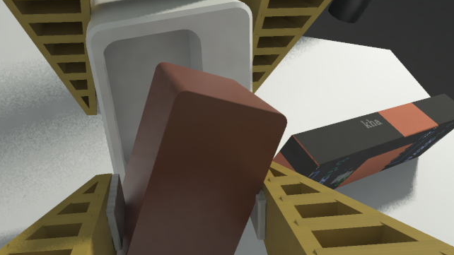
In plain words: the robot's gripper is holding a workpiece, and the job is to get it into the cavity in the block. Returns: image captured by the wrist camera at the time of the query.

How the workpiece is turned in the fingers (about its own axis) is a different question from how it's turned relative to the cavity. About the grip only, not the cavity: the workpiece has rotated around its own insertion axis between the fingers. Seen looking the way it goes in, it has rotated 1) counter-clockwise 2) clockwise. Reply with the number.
2
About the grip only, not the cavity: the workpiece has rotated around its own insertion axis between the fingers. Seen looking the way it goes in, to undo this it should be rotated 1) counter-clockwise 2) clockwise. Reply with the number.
1
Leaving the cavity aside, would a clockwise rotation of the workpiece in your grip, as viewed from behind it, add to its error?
Yes
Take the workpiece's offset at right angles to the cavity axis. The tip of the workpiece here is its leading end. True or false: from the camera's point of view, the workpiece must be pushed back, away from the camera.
False
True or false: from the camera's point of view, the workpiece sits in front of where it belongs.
False
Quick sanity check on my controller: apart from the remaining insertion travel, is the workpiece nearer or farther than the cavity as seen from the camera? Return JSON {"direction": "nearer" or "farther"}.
{"direction": "farther"}
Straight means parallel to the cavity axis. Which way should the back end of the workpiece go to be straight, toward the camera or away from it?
Away from the camera, by 9°.
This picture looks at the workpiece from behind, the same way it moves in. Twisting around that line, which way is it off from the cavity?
Clockwise.
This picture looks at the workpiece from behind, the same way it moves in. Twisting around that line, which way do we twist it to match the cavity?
Counterclockwise.
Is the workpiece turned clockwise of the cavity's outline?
Yes.
